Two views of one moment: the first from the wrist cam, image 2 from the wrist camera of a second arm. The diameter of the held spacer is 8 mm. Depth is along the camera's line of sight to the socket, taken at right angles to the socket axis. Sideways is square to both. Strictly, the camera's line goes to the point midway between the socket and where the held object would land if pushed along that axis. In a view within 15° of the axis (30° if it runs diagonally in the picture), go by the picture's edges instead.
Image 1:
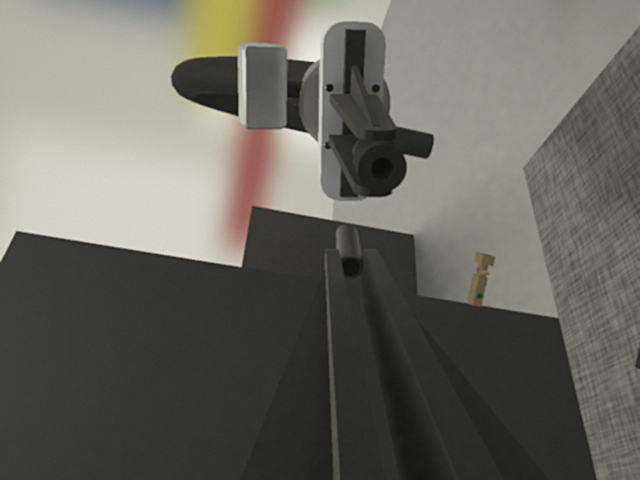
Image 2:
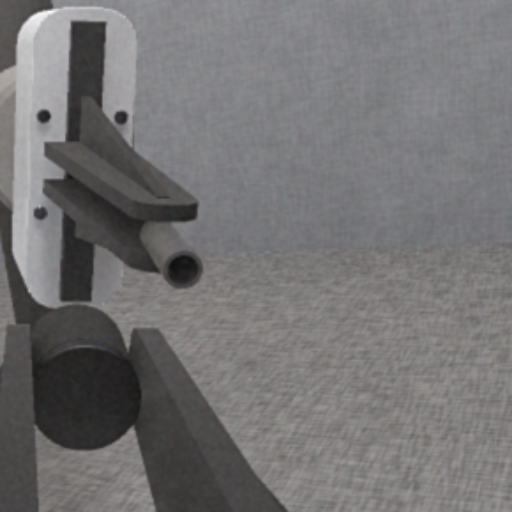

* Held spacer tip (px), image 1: (346, 234)
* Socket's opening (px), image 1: (382, 169)
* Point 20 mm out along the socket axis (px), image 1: (391, 184)
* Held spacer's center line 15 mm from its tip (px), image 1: (348, 249)
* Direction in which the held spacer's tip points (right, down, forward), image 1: [0.01, -0.37, 0.93]
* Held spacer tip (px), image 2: (183, 270)
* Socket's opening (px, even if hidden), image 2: (75, 351)
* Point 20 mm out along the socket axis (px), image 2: (69, 319)
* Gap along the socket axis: 12 mm
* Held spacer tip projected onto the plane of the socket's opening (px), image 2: (194, 285)
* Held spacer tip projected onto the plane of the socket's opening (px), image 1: (344, 222)
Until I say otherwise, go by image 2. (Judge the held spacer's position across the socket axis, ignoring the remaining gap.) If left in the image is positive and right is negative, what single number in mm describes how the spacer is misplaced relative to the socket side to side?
-25 mm
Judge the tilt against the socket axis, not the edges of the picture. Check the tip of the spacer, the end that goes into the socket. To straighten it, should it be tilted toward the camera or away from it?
Toward the camera
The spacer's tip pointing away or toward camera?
away
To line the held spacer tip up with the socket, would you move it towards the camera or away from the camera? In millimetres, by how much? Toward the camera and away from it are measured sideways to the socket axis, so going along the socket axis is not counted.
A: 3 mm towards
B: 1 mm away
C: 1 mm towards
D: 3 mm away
D
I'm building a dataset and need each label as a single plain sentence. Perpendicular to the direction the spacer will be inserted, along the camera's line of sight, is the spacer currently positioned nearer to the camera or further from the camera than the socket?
It is positioned nearer to the camera.
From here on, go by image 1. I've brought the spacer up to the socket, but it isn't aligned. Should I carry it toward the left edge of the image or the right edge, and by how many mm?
The right edge, 20 mm
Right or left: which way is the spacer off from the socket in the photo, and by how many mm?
Left, 20 mm
